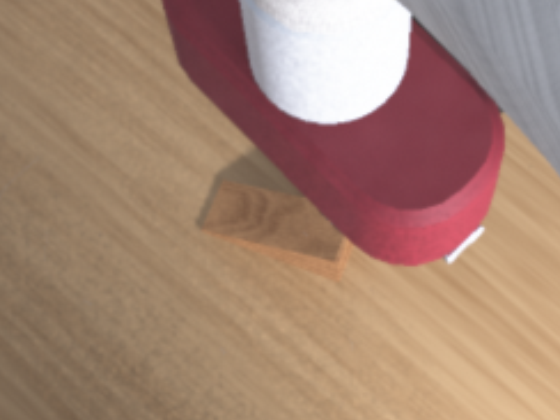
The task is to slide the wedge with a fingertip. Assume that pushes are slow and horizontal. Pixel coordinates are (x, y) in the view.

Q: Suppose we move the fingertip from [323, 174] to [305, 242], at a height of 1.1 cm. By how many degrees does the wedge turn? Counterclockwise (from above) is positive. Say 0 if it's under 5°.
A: -27
